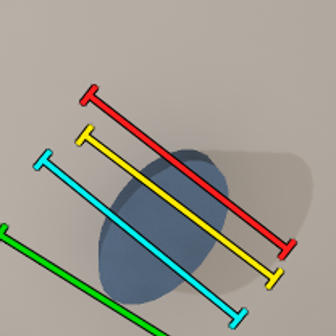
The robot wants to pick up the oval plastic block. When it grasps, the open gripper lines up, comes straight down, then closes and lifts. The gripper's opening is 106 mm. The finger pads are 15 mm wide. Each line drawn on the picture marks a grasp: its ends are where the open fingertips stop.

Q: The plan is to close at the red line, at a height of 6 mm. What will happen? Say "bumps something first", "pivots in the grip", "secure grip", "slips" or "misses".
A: secure grip
